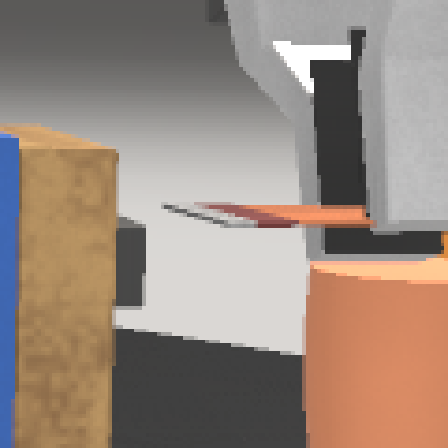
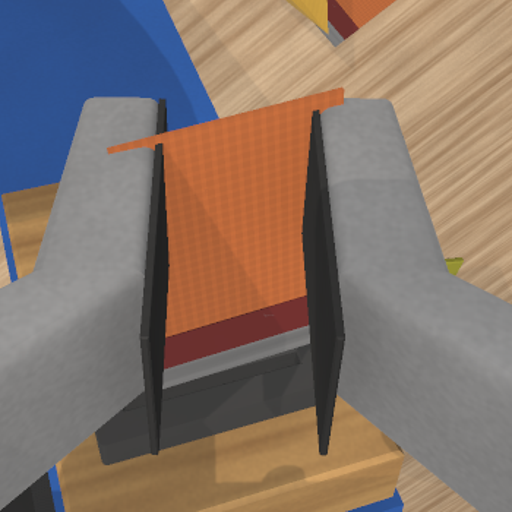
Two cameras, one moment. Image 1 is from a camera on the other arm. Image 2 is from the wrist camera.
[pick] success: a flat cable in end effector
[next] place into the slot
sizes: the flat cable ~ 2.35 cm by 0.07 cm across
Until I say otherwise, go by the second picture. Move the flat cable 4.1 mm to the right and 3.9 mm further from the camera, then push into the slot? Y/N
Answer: No. That move goes the wrong way. Swing the flat cable's tail end 4 degrees to the right, pivoting on its tip. Move the flat cable 4.1 mm to the left and 3.9 mm further from the camera. Then push it straight in.
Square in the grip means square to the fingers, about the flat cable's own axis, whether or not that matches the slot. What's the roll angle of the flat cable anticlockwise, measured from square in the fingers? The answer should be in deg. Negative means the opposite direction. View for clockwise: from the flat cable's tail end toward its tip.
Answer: 18
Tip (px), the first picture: [193, 214]
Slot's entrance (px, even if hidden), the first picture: [112, 250]
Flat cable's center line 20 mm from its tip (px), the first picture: [330, 214]
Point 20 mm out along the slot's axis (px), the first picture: [255, 249]
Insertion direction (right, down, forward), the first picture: [-0.97, 0.01, -0.23]
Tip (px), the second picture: [246, 360]
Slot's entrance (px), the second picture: [213, 379]
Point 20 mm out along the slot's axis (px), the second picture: [215, 285]
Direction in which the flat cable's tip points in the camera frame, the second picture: [0.06, 0.73, 0.68]
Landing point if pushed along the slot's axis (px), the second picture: [243, 406]
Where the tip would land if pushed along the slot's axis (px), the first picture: [118, 214]
